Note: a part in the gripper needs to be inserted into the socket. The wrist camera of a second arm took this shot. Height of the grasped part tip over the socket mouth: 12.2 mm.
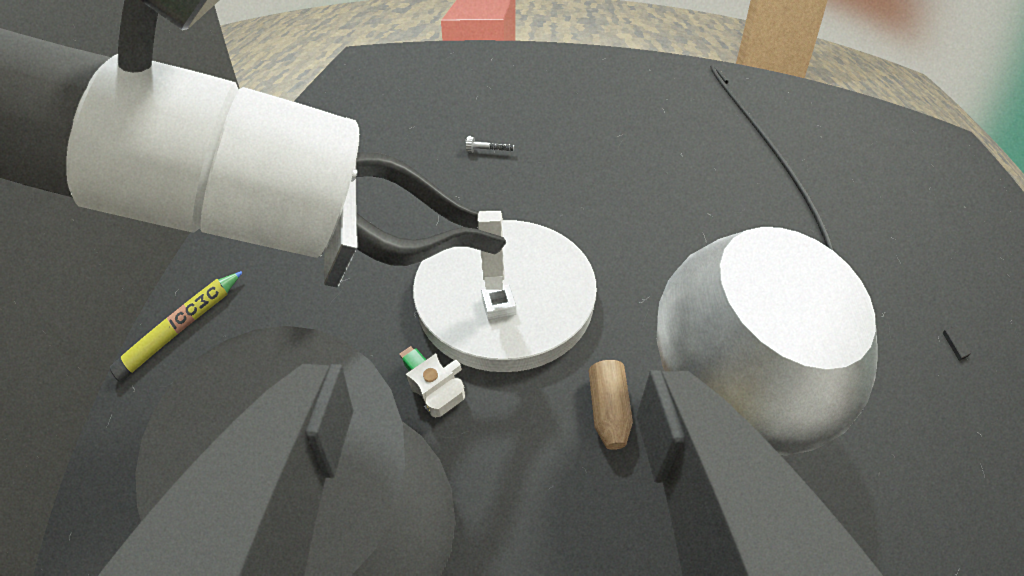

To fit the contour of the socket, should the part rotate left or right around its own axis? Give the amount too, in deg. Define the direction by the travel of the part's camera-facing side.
15 degrees right
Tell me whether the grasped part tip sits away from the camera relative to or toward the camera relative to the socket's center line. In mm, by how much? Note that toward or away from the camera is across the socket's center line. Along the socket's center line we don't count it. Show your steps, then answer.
Tip at x=494, y=284, socket at x=498, y=297
Gap along the axis ≈ 12.2 mm
Pushed straight in, it lands at x=495, y=298
Its miss has a component of 0.3 px toward the camera
Scale that way ≈ 1.37 px/mm
Offset = 0.3 / 1.37 = 0.2 mm
=> 0.2 mm toward
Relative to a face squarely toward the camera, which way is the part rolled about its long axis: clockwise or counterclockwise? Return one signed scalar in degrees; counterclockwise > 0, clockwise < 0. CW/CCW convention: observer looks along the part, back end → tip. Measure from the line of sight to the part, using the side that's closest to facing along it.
-5
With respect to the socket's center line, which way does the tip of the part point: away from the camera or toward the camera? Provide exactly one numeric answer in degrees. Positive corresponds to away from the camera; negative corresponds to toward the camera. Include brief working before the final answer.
Tip at x=494, y=284
30 mm back along its center line: x=491, y=241
If it were straight, that would be at x=492, y=244
The difference has a component of 3.0 px away from the camera
At about 1.39 px/mm, that's 3.0 / 1.39 = 2.2 mm
Its back end leans asin(2.2 / 30) = 4° that way, so its tip points toward the camera
=> -4
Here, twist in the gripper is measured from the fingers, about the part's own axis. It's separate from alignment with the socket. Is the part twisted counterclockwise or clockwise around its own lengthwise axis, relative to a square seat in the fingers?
clockwise
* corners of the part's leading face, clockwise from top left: x=486, y=278, x=503, y=278, x=502, y=289, x=486, y=290
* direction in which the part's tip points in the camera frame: [0.03, 0.70, 0.71]
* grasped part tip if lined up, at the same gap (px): x=497, y=283
